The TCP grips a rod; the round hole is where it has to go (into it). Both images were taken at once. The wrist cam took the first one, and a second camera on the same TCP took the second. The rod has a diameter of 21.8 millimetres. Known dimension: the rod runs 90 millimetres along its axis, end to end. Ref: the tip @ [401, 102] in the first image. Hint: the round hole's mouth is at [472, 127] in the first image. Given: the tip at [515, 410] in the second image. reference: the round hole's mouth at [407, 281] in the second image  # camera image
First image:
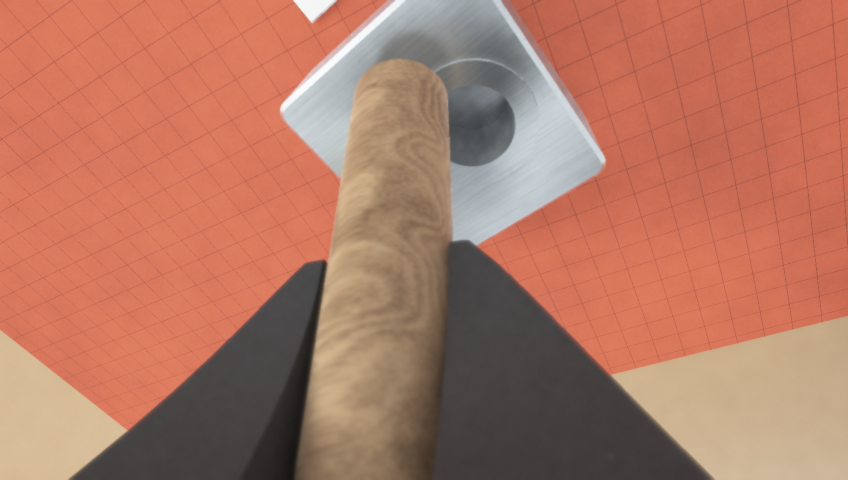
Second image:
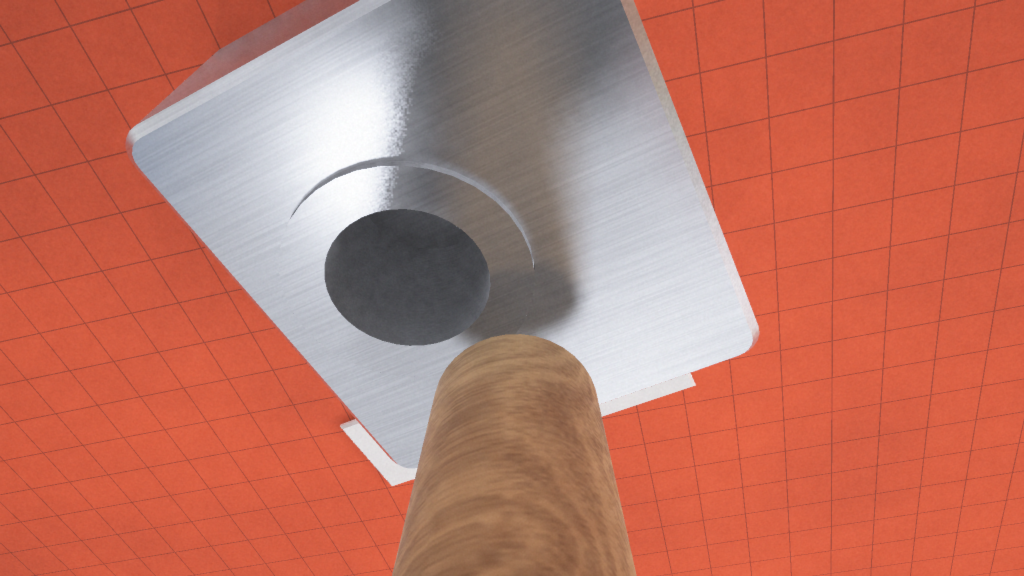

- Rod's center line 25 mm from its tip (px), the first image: [396, 175]
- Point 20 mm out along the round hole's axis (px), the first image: [471, 161]
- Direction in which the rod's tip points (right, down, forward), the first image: [0.01, -0.78, 0.63]
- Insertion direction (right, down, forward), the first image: [0.08, -0.58, 0.81]
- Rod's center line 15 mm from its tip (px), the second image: [515, 475]
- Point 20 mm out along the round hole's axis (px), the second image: [386, 384]
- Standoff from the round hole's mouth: 10 mm
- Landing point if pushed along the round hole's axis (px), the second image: [515, 358]
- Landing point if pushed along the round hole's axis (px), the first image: [405, 87]
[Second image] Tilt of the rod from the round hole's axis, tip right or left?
Right
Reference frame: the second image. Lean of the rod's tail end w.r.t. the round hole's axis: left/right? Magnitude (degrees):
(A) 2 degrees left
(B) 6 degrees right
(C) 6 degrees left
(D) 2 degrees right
A
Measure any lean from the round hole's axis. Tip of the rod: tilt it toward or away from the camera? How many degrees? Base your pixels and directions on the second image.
Toward, 16°
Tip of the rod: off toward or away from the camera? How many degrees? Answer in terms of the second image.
Away, 16°
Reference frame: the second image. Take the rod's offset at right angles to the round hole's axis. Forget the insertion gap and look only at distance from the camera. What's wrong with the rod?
Too far from the camera.
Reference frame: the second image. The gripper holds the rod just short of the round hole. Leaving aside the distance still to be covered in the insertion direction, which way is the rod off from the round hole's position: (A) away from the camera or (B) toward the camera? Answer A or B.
A
